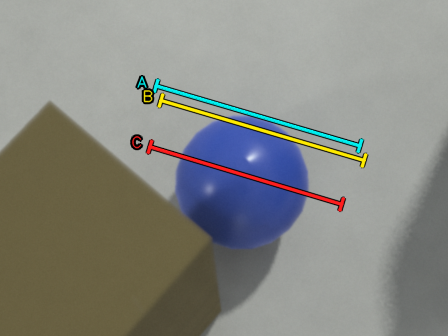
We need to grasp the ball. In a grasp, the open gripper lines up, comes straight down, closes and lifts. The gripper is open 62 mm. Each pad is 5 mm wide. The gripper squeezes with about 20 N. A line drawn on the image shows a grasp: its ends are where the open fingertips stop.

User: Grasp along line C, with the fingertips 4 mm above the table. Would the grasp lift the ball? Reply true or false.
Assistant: true
